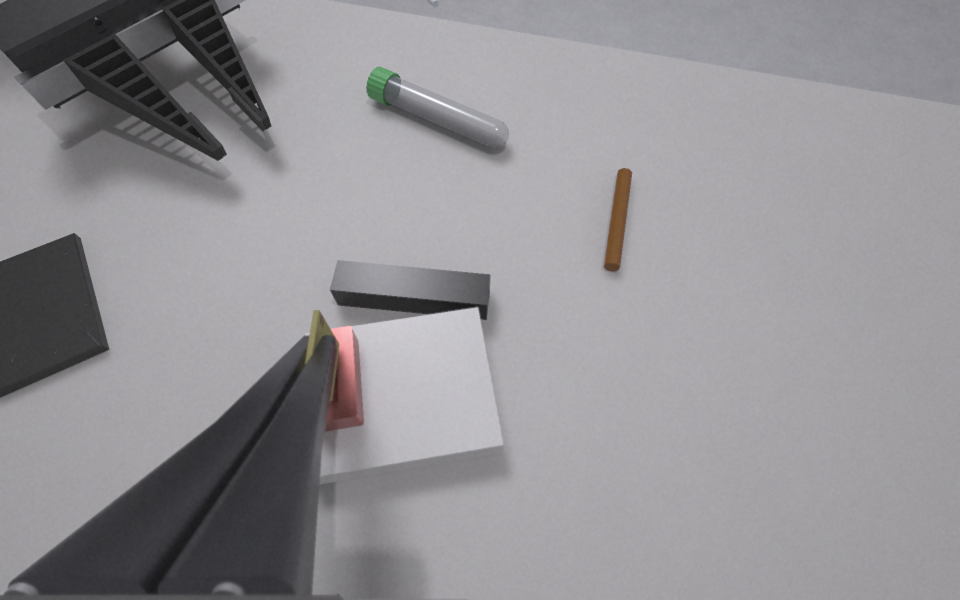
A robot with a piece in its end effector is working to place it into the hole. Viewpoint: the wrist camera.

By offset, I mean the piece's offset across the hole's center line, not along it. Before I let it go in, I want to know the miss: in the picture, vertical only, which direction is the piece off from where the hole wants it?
Down
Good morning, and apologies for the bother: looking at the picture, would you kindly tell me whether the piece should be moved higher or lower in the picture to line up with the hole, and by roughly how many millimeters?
Higher, by 0.7 mm
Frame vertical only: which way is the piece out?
Toward the bottom
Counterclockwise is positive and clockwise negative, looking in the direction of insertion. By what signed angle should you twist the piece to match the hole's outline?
+10°
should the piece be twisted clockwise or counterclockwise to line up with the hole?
counterclockwise
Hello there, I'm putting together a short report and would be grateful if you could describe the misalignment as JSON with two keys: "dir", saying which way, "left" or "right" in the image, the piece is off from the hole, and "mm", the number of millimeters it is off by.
{"dir": "right", "mm": 1.0}
